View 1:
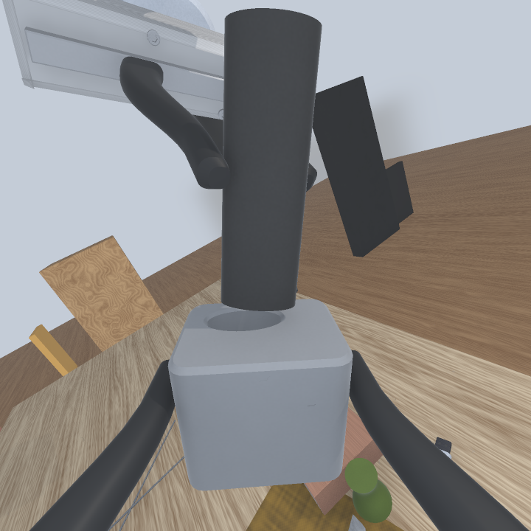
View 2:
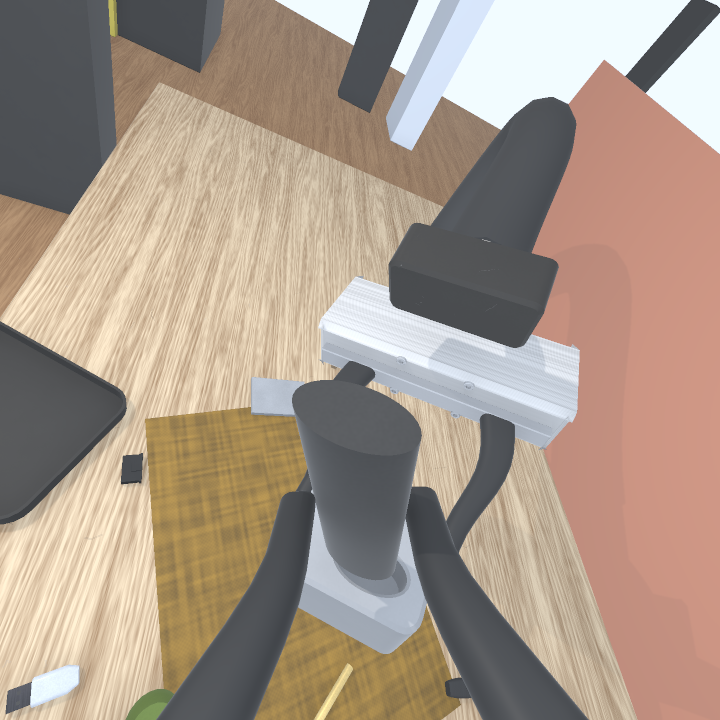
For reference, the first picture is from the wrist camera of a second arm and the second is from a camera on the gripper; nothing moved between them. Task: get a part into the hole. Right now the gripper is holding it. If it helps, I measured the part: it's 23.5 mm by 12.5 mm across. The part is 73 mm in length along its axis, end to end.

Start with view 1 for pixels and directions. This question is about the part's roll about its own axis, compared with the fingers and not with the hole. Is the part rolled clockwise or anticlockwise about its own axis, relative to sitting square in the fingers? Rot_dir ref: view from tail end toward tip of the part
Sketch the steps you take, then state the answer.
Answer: Across its tip, its midline runs from [221, 300] to [294, 304]
Square in the fingers, that would run from [223, 308] to [288, 297]
So it's rolled about 28° clockwise
Answer: Clockwise
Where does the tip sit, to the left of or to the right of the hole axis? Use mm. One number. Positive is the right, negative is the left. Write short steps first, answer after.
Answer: Tip at [258, 302], hole at [244, 317]
Gap along the axis ≈ 5.6 mm
Pushed straight in, it lands at [258, 317]
Its miss has a component of 14.6 px to the right
Scale that way ≈ 3.11 px/mm
Offset = 14.6 / 3.11 = 4.7 mm
Answer: 4.7
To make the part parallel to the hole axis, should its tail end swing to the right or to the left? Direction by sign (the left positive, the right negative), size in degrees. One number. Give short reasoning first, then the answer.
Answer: Tip at [258, 302]
50 mm back along its center line: [267, 127]
If it were straight, that would be at [250, 125]
The difference has a component of 17.6 px to the right
At about 3.86 px/mm, that's 17.6 / 3.86 = 4.6 mm
Its tail end leans asin(4.6 / 50) = 5° that way, so its tip points to the left
Answer: 5
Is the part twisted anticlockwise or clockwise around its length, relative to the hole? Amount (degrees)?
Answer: Clockwise, 3°
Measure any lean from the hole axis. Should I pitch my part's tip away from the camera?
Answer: Yes.
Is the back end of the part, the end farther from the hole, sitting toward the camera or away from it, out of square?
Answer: Away from it
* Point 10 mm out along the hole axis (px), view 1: [242, 289]
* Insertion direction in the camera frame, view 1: [0.03, 0.94, 0.34]
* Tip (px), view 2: [359, 552]
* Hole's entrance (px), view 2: [371, 565]
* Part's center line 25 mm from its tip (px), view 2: [358, 521]
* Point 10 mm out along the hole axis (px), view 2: [375, 555]
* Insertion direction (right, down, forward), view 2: [-0.09, 0.70, 0.71]
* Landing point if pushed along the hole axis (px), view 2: [358, 557]
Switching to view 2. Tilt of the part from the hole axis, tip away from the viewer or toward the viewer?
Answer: Away
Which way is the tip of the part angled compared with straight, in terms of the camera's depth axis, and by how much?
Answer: Away from the camera, 3°
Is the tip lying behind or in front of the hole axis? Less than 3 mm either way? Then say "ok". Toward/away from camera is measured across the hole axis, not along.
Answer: ok
